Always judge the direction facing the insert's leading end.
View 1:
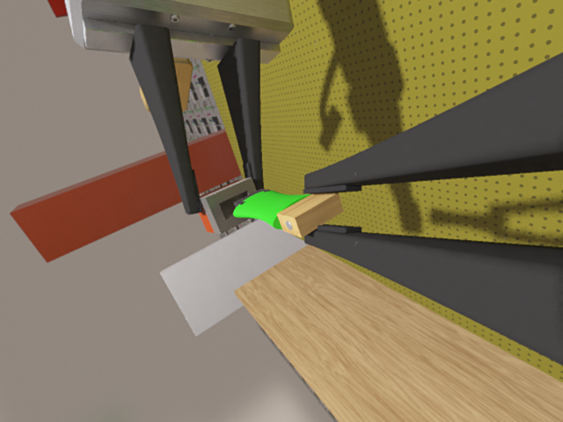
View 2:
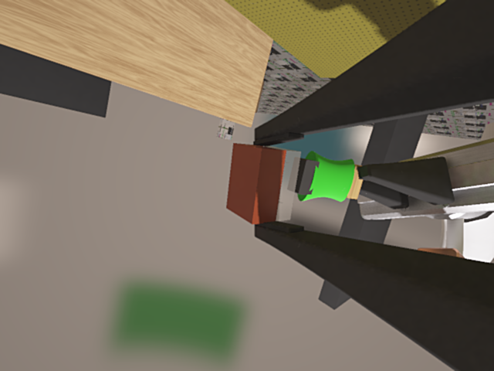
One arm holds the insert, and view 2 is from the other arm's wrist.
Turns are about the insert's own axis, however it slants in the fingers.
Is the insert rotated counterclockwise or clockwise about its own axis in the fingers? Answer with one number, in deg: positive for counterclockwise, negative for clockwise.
-25.8
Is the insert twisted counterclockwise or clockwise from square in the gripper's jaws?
clockwise
